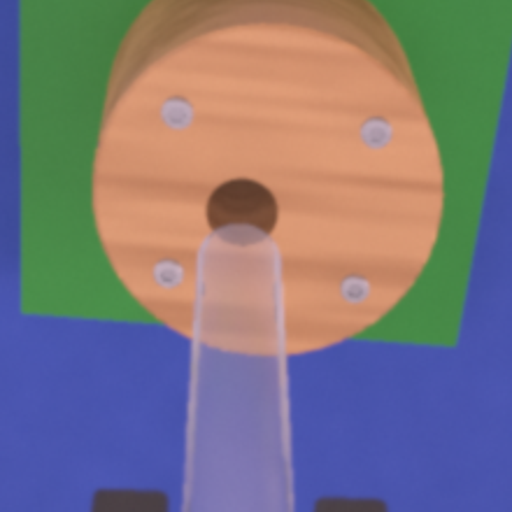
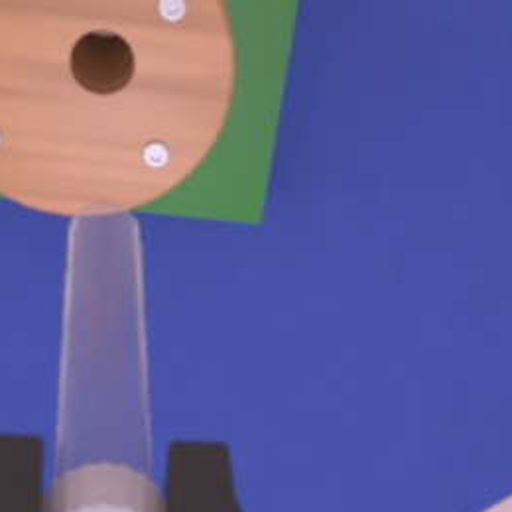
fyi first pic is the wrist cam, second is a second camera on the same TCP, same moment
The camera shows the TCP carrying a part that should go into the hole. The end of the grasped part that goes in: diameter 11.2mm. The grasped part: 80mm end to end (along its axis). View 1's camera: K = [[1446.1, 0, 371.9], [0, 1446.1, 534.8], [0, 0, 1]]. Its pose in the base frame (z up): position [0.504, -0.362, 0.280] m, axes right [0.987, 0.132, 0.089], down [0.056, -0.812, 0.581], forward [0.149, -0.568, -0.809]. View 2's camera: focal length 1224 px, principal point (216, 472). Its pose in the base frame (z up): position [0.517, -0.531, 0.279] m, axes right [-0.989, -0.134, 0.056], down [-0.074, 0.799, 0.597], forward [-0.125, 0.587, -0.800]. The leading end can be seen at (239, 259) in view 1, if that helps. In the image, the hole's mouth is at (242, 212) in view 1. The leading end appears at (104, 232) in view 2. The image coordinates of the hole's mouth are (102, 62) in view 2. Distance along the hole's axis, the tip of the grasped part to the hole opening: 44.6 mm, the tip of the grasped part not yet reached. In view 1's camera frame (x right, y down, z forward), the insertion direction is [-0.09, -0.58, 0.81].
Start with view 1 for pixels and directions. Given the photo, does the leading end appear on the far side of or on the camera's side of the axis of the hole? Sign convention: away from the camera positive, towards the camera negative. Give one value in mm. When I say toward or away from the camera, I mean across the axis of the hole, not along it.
-12

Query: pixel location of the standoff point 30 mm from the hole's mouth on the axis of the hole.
(245, 294)

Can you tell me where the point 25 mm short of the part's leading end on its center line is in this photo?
(238, 350)

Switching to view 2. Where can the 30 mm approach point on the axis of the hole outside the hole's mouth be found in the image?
(98, 123)

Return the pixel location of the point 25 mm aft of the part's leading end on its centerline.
(104, 308)

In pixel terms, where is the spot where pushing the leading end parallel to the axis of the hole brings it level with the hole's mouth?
(108, 128)

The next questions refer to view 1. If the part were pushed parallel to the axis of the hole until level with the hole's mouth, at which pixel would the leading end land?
(235, 140)

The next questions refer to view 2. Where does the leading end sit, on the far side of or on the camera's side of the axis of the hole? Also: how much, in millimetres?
12 mm to the far side

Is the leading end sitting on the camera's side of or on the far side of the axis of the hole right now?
far side
